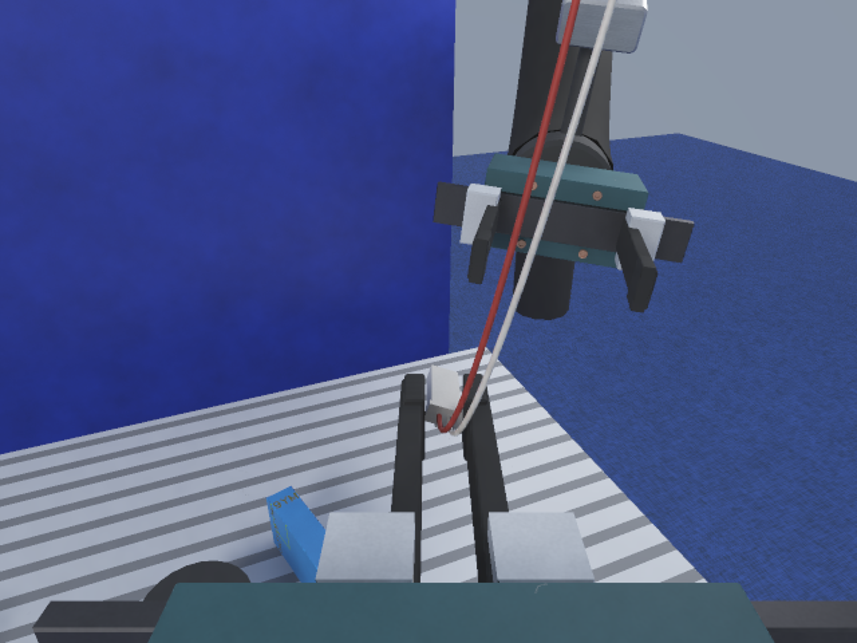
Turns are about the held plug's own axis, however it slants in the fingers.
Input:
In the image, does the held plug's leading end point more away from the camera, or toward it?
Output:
away
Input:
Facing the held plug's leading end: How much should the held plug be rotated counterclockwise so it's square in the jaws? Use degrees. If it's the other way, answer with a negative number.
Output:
-18
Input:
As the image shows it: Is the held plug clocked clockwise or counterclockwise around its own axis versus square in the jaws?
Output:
clockwise
